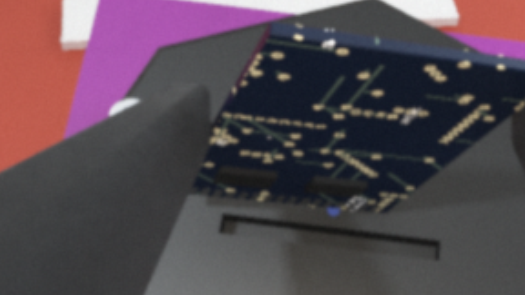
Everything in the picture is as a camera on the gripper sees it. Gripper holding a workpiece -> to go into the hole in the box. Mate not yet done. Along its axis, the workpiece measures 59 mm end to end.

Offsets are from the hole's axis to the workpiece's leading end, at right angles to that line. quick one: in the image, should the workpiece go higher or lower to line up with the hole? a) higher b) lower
b
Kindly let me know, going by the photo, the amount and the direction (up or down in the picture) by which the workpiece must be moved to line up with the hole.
Down, 5.0 mm
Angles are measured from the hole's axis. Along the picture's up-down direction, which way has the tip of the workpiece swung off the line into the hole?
Downward
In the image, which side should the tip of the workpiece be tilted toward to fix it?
Right
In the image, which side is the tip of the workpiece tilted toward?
Left
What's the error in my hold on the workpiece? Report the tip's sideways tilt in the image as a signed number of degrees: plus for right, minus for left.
-16°
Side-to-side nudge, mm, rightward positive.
7.5 mm
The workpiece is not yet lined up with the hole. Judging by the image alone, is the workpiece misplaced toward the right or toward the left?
Toward the left
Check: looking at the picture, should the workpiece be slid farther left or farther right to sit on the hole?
Farther right
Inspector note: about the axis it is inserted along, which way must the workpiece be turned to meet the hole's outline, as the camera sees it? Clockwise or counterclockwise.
clockwise
